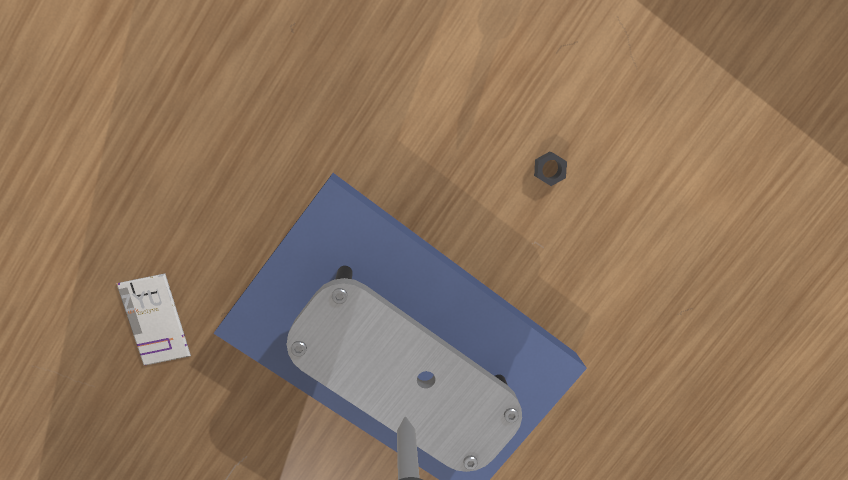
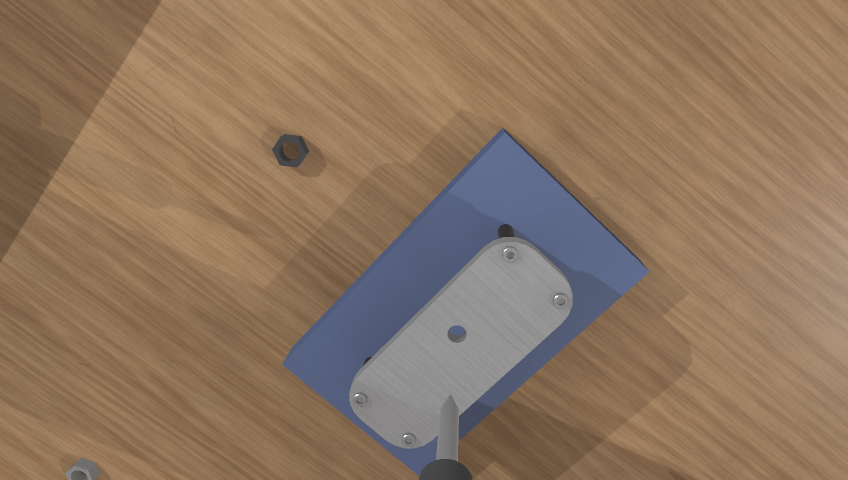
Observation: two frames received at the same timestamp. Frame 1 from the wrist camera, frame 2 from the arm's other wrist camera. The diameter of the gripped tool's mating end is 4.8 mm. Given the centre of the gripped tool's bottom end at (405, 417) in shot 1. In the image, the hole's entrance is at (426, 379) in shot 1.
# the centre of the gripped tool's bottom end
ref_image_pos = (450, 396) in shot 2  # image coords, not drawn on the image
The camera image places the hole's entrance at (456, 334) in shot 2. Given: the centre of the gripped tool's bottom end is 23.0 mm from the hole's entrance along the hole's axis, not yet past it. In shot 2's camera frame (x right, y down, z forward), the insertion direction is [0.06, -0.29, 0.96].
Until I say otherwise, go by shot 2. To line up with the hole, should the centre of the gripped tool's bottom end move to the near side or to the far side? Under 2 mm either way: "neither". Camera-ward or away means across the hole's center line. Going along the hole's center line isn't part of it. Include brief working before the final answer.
Shot 2: tip at (450, 396), hole at (456, 334)
Shot 1: tip at (405, 417), hole at (426, 379)
Let g be the gap along the axis, d the offset away from shot 2's camera, and s the offset to the right in shot 2
s ≈ -1.0 mm
In shot 2 it looks 16.1 mm out along the axis: 0.43 g + 0.9 d + 0.01 s = 16.1
In shot 1 it looks 9.0 mm out along the axis: 0.45 g - 0.06 d + 0.89 s = 9.0
Solving: g = 22.9 mm, d = 7.0 mm
Answer: near side

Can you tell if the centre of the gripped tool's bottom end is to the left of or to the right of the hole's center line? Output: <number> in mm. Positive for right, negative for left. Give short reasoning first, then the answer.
Tip at (450, 396), hole at (456, 334)
Gap along the axis ≈ 23.0 mm
Pushed straight in, it lands at (452, 354)
Its miss has a component of 3.5 px left
Scale that way ≈ 3.39 px/mm
Offset = 3.5 / 3.39 = 1.0 mm
Answer: -1.0

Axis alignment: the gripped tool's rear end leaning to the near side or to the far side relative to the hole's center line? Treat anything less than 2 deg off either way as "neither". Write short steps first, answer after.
Tip at (450, 396)
20 mm back along its center line: (447, 442)
If it were straight, that would be at (447, 442)
The difference has a component of 0.0 px to the far side
At about 3.73 px/mm, that's 0.0 / 3.73 = 0.0 mm
Its rear end leans asin(0.0 / 20) = 0° that way
Answer: neither
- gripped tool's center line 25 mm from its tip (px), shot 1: (408, 475)
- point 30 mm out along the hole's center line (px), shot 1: (433, 433)
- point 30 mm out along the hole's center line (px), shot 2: (454, 387)
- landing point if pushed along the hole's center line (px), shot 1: (403, 378)

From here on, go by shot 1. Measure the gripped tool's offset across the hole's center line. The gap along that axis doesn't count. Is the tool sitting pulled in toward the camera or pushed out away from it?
Pulled in toward the camera, 1.2 mm.

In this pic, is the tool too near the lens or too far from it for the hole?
Too near

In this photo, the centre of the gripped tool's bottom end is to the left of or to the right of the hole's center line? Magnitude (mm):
left, 6.8 mm
